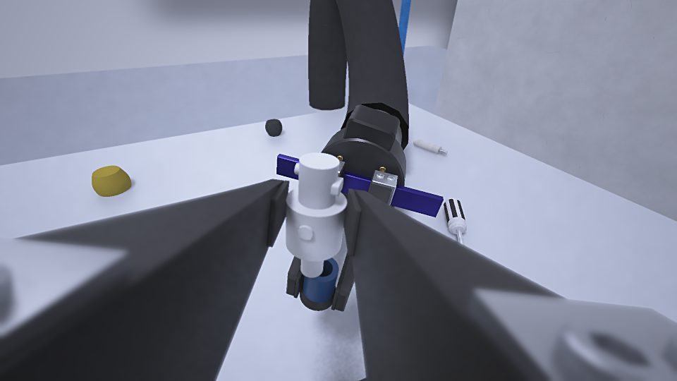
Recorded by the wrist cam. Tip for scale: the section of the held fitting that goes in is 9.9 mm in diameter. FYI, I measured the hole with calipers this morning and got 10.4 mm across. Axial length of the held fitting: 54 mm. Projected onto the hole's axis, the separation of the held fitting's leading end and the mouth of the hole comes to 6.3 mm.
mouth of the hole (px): (322, 267)
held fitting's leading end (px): (311, 269)
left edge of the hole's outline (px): (311, 266)
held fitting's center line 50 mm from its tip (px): (318, 169)
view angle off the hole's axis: 37 degrees
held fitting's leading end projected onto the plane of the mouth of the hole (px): (310, 278)

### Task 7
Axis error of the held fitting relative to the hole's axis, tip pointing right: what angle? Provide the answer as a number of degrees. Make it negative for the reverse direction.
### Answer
+3

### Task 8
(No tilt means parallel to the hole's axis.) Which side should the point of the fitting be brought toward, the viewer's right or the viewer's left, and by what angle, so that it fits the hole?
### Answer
The viewer's left, 3°

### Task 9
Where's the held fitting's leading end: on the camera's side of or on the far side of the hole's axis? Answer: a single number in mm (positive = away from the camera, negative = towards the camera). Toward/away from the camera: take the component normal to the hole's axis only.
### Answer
-7

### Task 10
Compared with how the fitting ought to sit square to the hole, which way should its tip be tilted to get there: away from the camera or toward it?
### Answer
Away from the camera
